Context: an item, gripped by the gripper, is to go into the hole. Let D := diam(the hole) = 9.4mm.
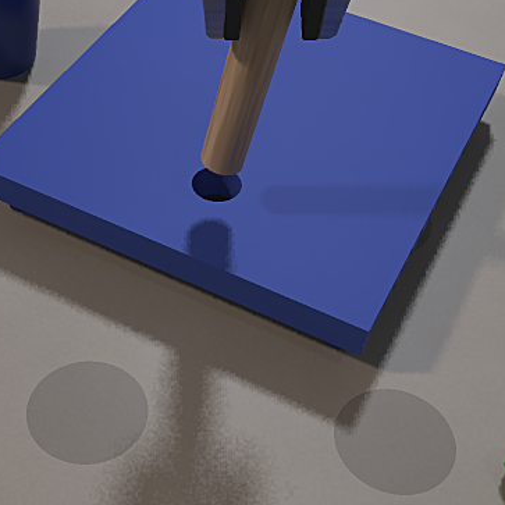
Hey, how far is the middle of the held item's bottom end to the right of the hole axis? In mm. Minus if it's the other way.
+1
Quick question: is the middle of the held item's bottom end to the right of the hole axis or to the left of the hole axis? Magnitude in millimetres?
Right, 1 mm
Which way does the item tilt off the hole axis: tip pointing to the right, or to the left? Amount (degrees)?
Left, 9°
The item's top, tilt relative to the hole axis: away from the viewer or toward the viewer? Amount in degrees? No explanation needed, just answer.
Away, 2°
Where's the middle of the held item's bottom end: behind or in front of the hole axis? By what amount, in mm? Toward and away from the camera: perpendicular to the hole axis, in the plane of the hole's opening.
In front, 4 mm
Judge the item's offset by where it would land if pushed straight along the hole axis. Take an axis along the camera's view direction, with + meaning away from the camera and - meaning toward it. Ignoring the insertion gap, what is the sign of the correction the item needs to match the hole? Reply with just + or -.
+
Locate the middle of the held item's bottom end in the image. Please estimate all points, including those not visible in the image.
(221, 160)
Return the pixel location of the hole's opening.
(216, 184)
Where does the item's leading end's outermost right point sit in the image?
(243, 165)
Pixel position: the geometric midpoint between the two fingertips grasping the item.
(269, 24)
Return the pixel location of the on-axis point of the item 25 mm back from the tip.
(261, 26)
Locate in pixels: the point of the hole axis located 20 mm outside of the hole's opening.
(225, 90)
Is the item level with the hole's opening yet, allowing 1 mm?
No
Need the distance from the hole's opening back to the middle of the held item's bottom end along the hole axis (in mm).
9 mm
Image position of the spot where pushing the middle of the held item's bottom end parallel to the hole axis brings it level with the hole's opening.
(218, 199)
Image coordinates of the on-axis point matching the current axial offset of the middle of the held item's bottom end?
(220, 144)
